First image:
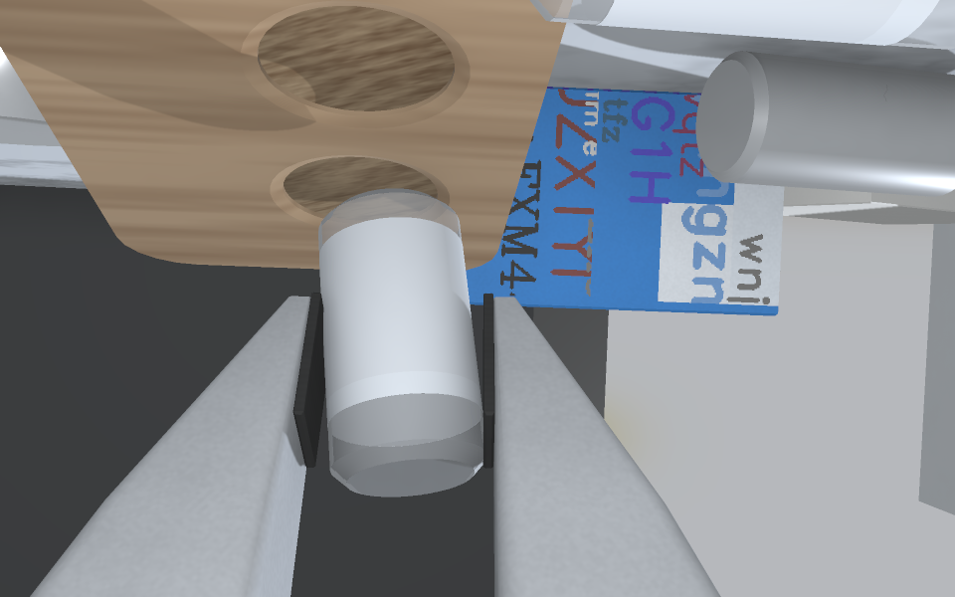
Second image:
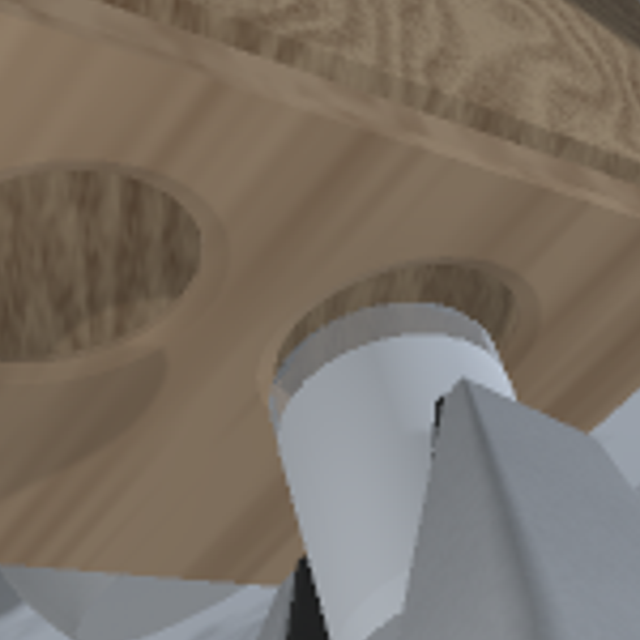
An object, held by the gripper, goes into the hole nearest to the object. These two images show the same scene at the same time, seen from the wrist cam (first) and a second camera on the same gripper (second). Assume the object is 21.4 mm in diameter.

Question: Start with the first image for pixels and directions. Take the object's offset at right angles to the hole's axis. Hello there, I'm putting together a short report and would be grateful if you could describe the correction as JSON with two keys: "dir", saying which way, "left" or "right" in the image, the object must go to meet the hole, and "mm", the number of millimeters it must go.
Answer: {"dir": "left", "mm": 4.5}
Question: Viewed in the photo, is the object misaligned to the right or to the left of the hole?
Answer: Right
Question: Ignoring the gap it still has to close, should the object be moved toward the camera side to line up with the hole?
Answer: No
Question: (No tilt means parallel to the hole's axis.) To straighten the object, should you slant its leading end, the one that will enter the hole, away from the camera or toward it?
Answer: toward
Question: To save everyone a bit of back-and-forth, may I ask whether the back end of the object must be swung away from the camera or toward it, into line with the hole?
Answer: Away
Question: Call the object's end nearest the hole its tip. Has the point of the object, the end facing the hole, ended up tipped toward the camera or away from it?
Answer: Away from it
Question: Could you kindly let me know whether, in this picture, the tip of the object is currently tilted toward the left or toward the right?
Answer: The tip is tilted toward the left.
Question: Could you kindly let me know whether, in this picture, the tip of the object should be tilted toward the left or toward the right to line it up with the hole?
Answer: The tip should be tilted toward the right.
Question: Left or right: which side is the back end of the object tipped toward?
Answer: Right
